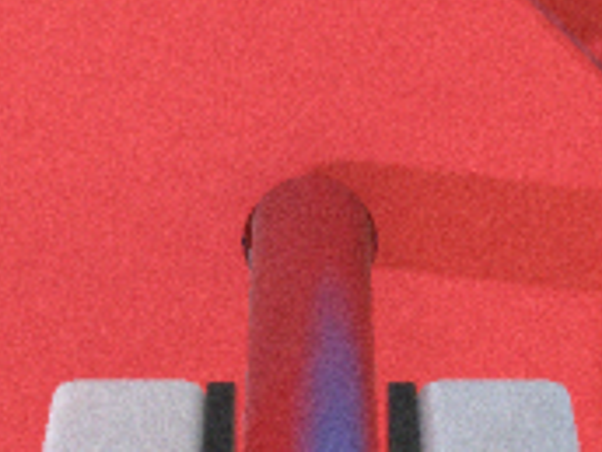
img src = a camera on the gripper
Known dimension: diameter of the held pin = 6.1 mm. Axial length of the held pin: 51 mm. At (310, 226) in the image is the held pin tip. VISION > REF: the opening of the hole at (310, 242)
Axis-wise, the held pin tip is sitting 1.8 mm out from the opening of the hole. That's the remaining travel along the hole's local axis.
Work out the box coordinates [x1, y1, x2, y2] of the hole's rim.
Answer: [242, 181, 377, 302]

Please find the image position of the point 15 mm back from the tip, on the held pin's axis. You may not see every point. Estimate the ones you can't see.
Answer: (310, 407)

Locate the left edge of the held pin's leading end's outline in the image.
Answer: (252, 226)

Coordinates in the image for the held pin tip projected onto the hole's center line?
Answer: (309, 260)

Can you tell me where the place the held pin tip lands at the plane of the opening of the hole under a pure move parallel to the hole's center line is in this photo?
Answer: (310, 208)

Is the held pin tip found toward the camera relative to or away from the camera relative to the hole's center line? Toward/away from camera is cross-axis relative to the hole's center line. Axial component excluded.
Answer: toward

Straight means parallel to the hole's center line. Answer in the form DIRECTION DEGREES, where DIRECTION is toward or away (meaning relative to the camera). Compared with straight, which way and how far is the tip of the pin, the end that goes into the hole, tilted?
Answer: toward 2
